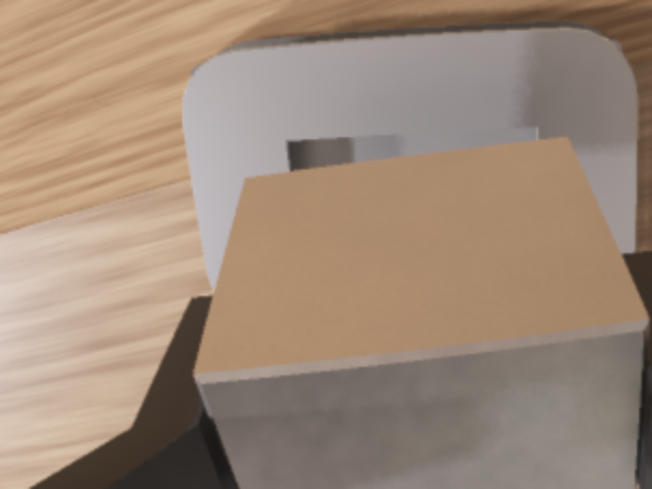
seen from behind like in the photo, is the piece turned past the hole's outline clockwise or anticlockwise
anticlockwise
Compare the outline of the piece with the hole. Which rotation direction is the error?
Counterclockwise
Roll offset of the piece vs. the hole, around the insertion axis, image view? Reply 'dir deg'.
ccw 3
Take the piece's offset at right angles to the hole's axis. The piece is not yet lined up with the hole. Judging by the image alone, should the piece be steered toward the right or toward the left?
Toward the left
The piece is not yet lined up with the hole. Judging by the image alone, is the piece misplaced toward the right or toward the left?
Toward the right
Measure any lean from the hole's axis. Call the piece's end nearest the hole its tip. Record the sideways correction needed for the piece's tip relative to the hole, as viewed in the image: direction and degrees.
Right, 7°
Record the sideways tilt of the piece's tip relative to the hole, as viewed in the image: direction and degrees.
Left, 7°
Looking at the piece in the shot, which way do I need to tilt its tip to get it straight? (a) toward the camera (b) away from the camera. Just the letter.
b
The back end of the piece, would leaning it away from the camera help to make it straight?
No
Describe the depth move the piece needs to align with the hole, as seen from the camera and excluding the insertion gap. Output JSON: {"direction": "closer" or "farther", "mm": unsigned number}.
{"direction": "farther", "mm": 9.7}
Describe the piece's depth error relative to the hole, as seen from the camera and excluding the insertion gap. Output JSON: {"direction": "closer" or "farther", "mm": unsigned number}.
{"direction": "closer", "mm": 9.7}
